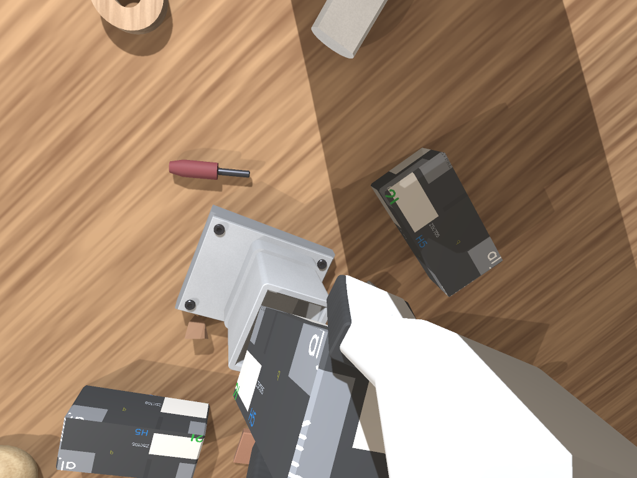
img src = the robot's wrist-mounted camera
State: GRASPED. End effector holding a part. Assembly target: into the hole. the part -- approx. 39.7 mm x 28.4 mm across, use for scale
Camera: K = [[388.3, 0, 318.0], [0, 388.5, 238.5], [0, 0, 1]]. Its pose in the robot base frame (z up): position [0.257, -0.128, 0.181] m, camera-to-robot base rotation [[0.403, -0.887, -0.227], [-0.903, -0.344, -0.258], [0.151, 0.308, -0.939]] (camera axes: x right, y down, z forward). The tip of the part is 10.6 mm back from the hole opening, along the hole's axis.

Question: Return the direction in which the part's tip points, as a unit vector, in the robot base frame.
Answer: [-0.42, 0.05, -0.91]

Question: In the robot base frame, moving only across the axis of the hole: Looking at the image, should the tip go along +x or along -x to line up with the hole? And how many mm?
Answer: +x, 4 mm

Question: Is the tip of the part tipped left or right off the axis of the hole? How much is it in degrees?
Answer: Left, 12°

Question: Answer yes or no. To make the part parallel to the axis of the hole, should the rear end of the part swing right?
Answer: No

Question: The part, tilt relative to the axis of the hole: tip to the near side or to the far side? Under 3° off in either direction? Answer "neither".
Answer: Far side

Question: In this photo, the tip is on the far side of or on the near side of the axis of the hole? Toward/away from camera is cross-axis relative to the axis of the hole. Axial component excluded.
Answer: Far side

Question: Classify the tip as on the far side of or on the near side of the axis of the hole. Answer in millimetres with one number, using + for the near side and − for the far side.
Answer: -2

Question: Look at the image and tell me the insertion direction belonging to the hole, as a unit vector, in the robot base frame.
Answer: [0.00, 0.08, -1.00]

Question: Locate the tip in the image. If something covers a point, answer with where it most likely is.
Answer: (276, 356)

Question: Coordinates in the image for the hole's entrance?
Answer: (281, 336)

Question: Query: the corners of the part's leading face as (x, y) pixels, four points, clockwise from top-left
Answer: (262, 308), (313, 322), (290, 403), (236, 392)

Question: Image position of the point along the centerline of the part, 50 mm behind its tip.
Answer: (314, 387)

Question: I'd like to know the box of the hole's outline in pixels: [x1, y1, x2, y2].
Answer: [237, 291, 325, 376]

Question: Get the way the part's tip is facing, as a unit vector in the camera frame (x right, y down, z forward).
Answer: [-0.35, 0.07, 0.93]

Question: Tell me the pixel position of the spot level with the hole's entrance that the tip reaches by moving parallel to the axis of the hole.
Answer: (273, 342)
